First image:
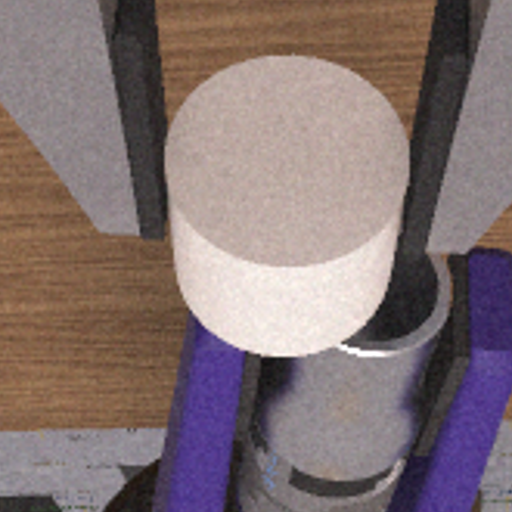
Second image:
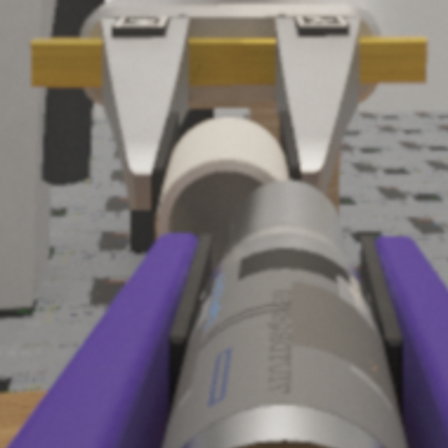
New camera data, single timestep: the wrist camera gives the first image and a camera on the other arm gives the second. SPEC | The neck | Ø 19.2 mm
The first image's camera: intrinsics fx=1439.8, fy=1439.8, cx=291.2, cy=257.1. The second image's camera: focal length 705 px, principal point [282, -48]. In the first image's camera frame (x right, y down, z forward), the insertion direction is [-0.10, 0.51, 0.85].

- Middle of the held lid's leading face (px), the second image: [225, 226]
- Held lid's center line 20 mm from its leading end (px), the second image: [227, 180]

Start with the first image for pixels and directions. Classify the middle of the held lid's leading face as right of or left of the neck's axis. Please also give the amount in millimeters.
Left, 10.6 mm

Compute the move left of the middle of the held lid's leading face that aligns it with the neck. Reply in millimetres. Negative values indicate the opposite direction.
-10.6
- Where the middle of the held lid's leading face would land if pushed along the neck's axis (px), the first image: [280, 274]
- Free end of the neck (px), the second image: [286, 235]
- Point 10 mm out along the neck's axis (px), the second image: [286, 213]
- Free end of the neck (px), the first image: [372, 281]
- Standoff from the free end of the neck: 3.6 mm
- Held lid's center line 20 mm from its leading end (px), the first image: [286, 169]
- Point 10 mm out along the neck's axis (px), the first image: [385, 236]

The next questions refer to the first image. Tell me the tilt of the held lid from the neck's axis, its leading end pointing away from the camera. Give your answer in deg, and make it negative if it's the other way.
5

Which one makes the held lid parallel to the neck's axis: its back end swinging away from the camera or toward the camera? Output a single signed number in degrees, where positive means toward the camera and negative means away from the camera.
-5
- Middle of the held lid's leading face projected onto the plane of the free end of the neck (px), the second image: [223, 234]
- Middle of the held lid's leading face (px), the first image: [283, 257]

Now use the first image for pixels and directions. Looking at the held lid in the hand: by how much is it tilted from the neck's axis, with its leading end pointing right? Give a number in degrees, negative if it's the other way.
3
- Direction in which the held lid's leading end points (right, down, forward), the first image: [-0.02, 0.45, 0.89]
